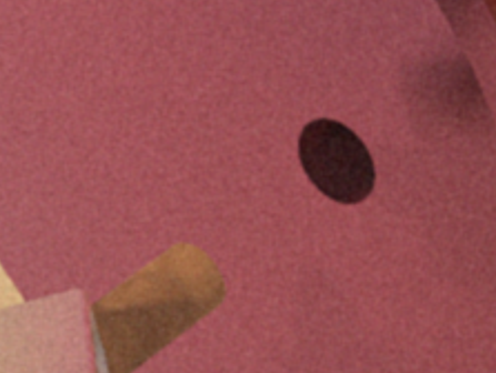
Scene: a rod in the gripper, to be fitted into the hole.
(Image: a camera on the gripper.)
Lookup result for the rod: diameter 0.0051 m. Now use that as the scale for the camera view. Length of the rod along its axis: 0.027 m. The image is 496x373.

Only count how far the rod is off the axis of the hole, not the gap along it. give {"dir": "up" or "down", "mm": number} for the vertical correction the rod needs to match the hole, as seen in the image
{"dir": "up", "mm": 1.0}
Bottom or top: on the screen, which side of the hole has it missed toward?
bottom
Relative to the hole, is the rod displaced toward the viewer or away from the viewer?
Away from the viewer
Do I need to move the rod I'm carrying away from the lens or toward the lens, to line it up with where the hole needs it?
I need to move it toward the lens.
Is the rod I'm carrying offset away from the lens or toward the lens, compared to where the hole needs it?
It's offset away from the lens.
